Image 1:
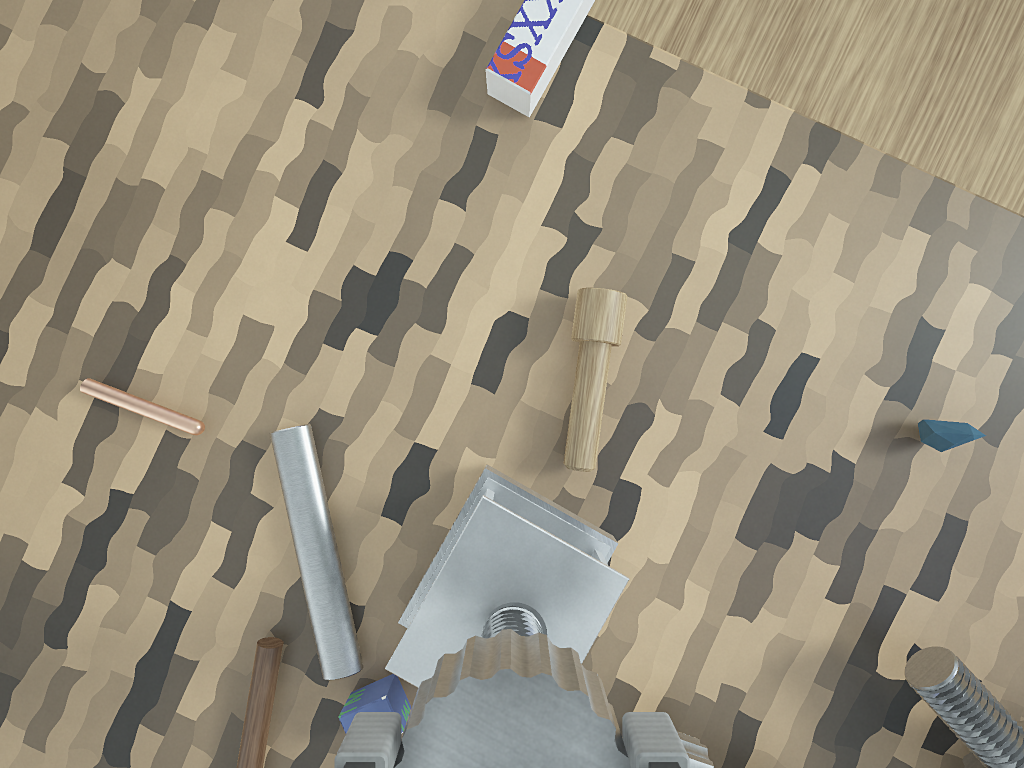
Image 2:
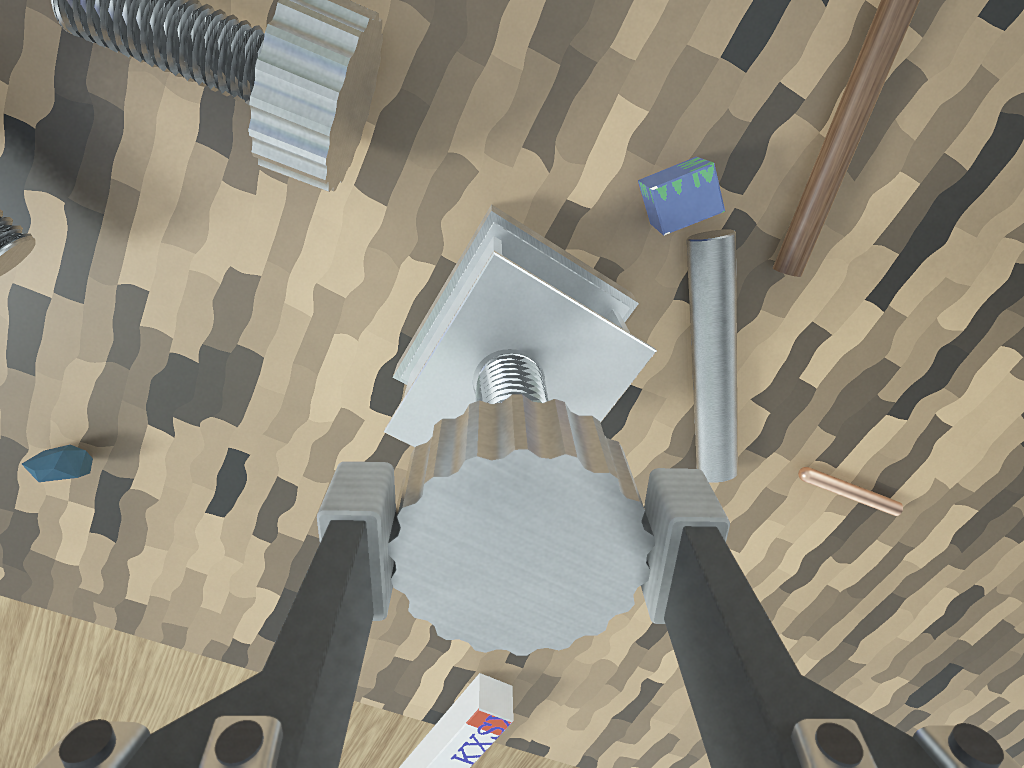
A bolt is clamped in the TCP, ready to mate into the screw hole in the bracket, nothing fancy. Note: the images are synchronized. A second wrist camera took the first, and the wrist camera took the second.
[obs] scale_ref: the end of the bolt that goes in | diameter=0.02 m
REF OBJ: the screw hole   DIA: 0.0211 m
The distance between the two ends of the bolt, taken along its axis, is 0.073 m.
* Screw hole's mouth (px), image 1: (514, 635)
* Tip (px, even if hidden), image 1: (512, 635)
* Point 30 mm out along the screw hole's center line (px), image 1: (514, 681)
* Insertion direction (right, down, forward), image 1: [0.00, 0.00, 1.00]
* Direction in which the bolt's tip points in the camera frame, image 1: [0.00, 0.00, 1.00]
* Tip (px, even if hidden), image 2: (510, 382)
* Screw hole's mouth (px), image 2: (508, 382)
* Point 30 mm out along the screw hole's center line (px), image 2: (511, 436)
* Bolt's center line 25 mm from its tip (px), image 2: (513, 426)
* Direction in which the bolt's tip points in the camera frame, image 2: [-0.03, -0.44, 0.90]
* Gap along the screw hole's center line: 0.2 mm
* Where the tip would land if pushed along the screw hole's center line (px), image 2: (510, 382)
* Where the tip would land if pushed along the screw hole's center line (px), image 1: (512, 635)
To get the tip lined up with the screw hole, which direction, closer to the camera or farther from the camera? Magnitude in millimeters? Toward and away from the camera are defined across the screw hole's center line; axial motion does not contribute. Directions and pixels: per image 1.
0.1 mm closer
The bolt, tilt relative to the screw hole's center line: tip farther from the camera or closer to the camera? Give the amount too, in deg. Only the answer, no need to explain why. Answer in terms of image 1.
0°
